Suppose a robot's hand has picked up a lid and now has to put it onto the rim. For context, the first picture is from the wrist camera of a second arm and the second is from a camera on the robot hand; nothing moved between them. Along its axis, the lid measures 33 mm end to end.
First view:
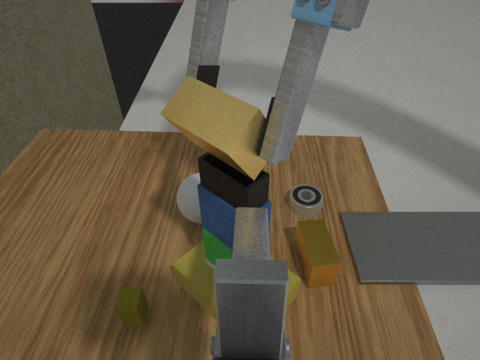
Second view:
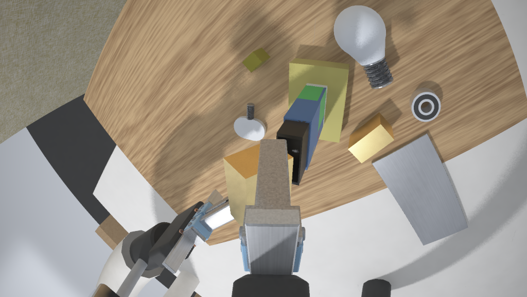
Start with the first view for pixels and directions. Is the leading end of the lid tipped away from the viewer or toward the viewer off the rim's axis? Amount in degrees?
25° away
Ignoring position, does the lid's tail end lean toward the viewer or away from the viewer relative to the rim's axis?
toward
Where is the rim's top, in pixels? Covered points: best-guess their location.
[232, 165]
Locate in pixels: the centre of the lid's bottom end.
[234, 142]
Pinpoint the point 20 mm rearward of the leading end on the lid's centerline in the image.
[218, 124]
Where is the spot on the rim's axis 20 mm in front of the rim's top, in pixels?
[232, 137]
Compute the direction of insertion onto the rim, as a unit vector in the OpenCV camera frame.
[0.01, 0.75, 0.67]
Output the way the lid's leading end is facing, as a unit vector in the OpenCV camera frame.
[0.39, 0.35, 0.85]
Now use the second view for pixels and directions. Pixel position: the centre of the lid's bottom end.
[279, 178]
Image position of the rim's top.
[288, 160]
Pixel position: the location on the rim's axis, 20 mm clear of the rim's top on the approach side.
[279, 177]
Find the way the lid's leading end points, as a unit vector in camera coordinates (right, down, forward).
[0.81, -0.32, 0.49]
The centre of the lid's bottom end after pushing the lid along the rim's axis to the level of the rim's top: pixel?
[287, 163]
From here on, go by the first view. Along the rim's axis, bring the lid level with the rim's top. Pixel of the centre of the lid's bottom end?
[235, 168]
